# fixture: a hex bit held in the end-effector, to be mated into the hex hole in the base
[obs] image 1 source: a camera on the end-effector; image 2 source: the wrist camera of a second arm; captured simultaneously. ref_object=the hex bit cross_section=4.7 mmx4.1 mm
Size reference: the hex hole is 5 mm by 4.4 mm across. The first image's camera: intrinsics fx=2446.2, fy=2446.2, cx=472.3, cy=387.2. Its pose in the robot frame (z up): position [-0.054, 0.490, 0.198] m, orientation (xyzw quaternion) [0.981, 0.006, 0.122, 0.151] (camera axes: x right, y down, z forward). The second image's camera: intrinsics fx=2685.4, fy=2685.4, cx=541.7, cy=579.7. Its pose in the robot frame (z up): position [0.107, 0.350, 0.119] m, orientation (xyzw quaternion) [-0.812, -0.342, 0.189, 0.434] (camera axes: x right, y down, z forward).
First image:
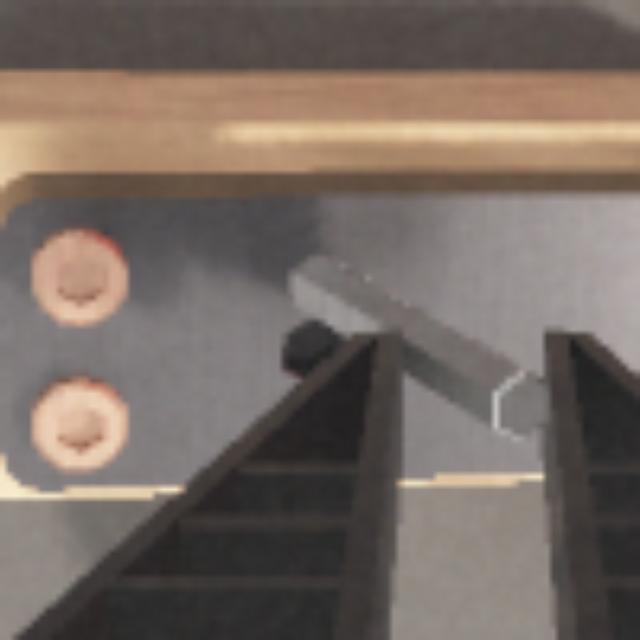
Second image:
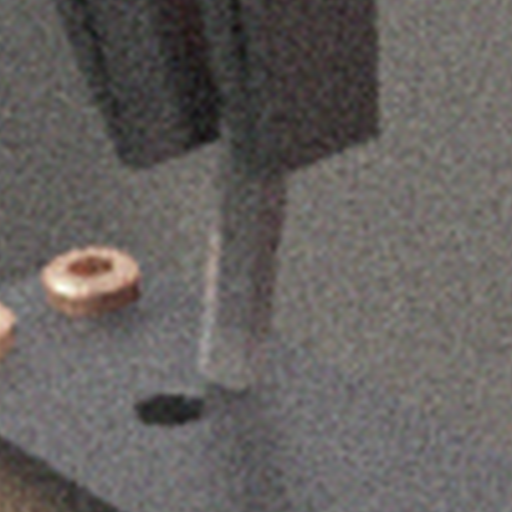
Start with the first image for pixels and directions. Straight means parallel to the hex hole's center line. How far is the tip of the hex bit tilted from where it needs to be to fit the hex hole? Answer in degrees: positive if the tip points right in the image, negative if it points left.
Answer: -14°
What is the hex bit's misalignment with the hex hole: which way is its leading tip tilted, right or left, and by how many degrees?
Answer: Left, 14 degrees
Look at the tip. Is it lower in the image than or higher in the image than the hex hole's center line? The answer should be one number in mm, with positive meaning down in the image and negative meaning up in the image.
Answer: -5.3
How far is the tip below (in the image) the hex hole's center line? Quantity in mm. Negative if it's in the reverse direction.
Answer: -5.3
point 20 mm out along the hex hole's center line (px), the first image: (370, 438)
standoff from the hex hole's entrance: 0.6 mm
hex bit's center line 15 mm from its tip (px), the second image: (250, 190)
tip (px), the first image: (316, 283)
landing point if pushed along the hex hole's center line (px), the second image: (232, 378)
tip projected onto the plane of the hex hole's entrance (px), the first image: (315, 281)
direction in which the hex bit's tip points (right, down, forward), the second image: [-0.16, 0.71, 0.68]
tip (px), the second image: (231, 371)
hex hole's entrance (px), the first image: (315, 351)
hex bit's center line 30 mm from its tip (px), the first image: (517, 403)
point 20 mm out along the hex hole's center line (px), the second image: (143, 128)
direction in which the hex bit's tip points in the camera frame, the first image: [-0.47, -0.28, 0.84]
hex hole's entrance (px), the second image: (171, 407)
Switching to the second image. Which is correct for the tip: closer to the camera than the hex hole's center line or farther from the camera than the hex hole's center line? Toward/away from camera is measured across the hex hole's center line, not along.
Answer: farther
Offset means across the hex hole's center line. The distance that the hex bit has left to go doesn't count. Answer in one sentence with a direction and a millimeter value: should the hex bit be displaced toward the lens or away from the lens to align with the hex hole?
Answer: It should be displaced 3.3 mm toward the lens.
